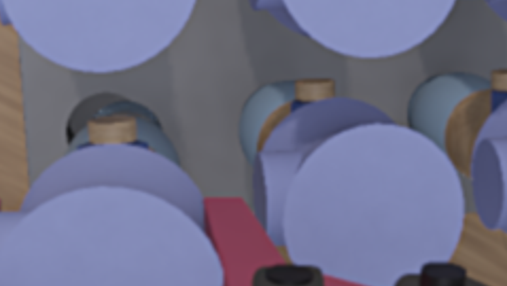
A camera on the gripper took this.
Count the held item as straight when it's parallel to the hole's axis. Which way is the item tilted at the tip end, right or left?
Right
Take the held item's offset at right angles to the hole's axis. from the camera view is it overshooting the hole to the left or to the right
to the right
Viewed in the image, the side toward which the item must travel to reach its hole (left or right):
Left
